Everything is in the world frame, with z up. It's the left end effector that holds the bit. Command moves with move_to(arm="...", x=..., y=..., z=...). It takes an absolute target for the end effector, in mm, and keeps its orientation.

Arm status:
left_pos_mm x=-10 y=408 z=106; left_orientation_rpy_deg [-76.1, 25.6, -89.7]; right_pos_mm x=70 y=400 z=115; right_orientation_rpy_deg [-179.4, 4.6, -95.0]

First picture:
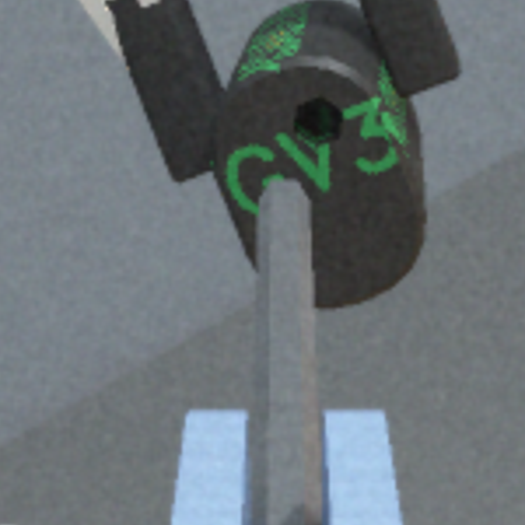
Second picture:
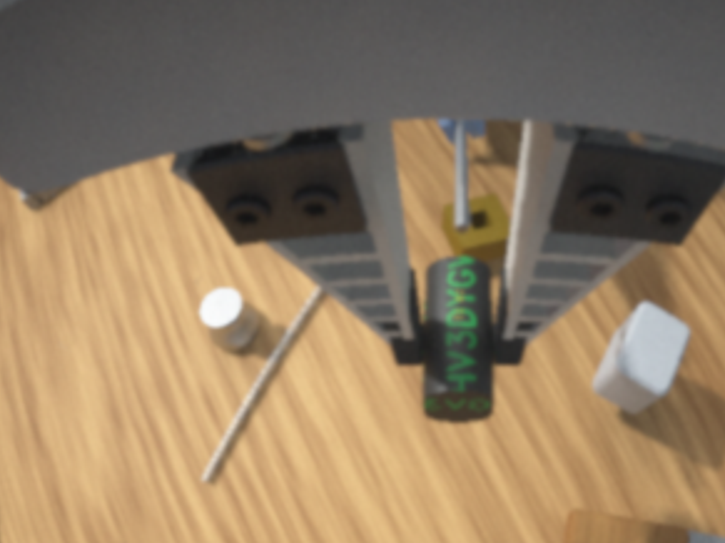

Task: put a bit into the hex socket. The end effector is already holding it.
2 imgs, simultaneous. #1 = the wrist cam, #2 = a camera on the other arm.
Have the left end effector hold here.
move_to(arm="left", x=-10, y=408, z=106)
